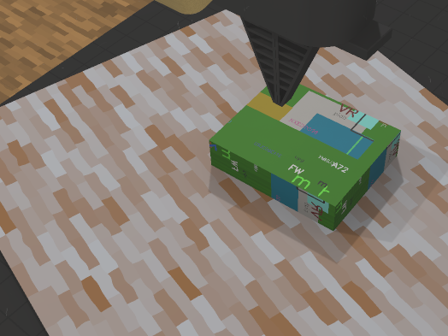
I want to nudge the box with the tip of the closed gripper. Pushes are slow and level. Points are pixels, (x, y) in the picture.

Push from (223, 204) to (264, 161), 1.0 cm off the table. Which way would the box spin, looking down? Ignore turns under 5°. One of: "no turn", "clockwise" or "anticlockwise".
clockwise
